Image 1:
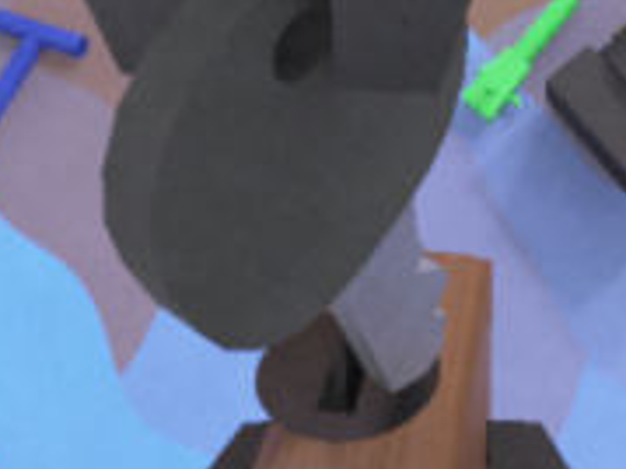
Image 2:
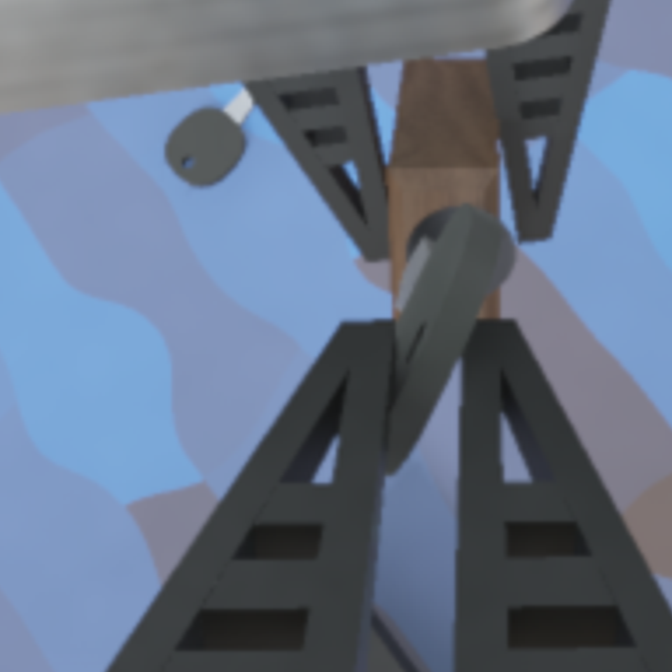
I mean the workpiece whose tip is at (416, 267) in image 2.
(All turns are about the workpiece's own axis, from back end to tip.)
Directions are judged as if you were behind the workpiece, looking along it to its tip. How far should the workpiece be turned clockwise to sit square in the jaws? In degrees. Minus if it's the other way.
-27
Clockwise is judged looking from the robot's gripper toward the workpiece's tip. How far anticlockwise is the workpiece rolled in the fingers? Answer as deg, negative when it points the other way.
-27
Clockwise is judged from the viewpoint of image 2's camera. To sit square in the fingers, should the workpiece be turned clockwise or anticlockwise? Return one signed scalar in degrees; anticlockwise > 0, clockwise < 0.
27
